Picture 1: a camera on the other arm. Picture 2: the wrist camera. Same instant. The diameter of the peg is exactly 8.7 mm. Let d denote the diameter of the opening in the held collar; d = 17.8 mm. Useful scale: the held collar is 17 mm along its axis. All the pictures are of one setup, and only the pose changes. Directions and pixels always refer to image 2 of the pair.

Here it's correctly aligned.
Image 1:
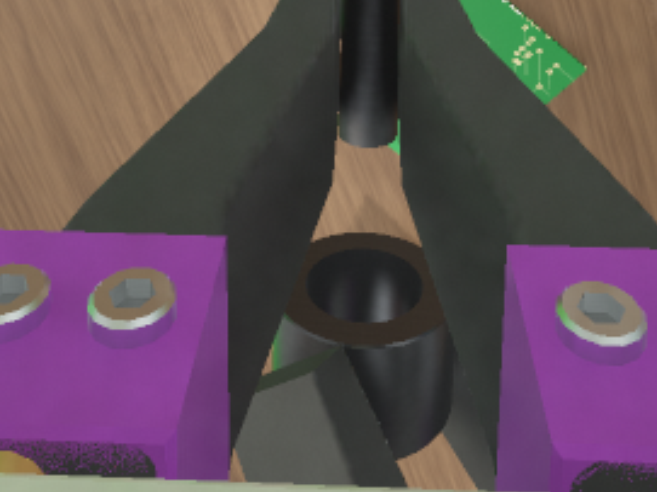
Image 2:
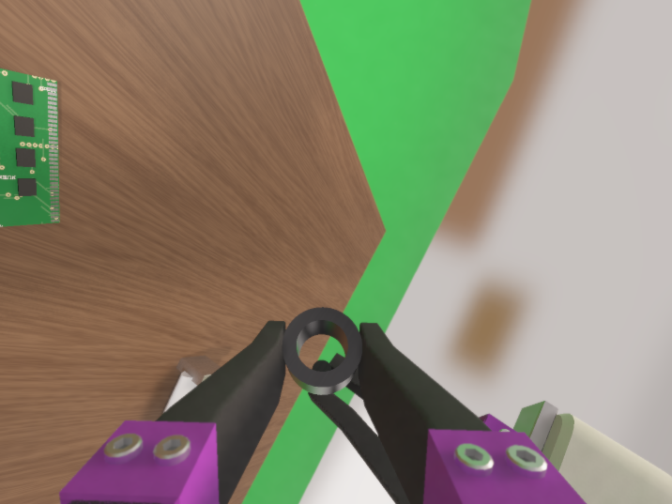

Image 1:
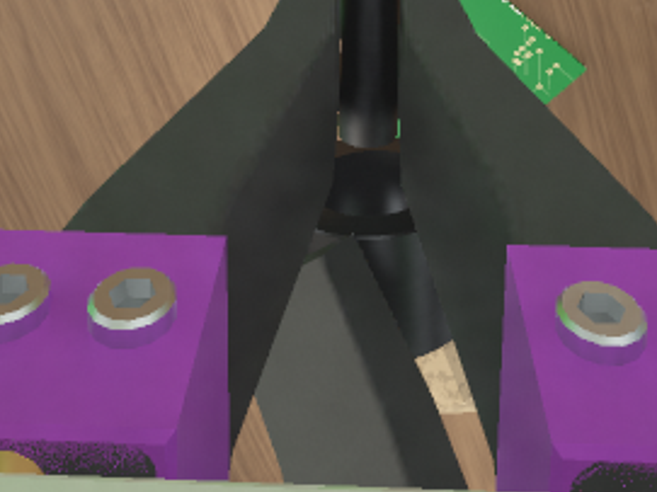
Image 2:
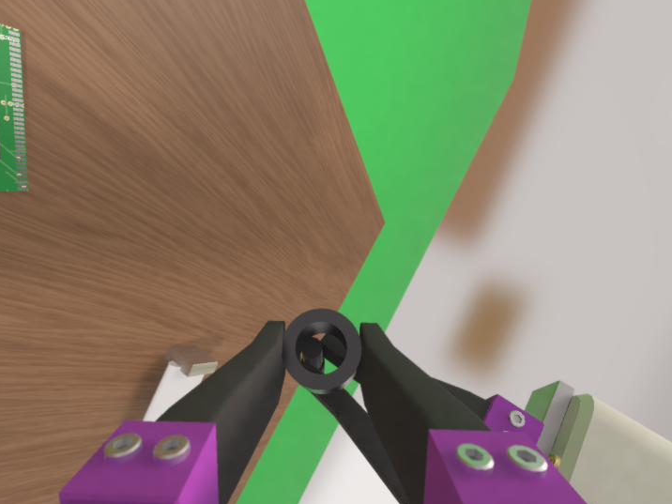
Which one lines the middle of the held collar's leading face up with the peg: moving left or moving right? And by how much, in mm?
Left, 5 mm
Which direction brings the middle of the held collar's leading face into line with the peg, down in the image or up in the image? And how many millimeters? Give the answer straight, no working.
Up, 4 mm
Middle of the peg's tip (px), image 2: (311, 347)
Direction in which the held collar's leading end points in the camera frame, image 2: [0.08, 0.44, 0.89]
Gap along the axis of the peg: 4 mm

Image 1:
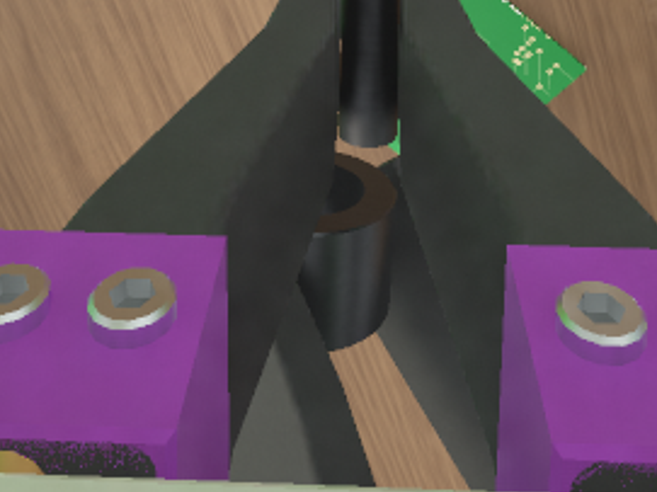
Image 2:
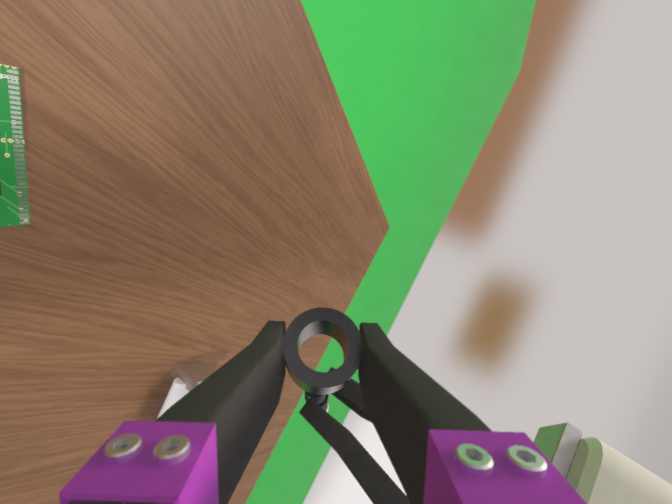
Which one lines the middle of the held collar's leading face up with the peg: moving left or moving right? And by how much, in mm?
Left, 3 mm
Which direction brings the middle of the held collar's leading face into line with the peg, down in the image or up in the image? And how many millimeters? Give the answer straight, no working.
Down, 9 mm
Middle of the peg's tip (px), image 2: (314, 386)
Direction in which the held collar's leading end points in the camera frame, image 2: [-0.02, 0.48, 0.87]
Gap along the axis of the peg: 10 mm

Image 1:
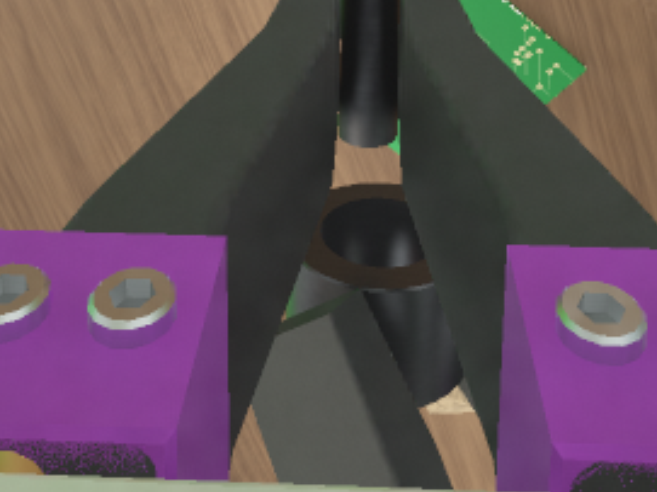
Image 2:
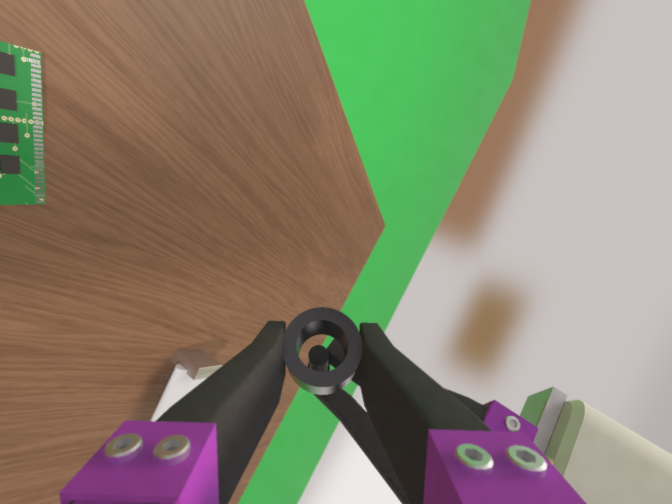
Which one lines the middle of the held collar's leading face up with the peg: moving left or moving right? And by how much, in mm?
Left, 1 mm
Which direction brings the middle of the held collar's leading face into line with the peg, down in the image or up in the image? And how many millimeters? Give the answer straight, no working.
Up, 4 mm
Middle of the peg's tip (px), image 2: (318, 355)
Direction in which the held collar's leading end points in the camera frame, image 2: [0.02, 0.50, 0.87]
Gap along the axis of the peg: 13 mm
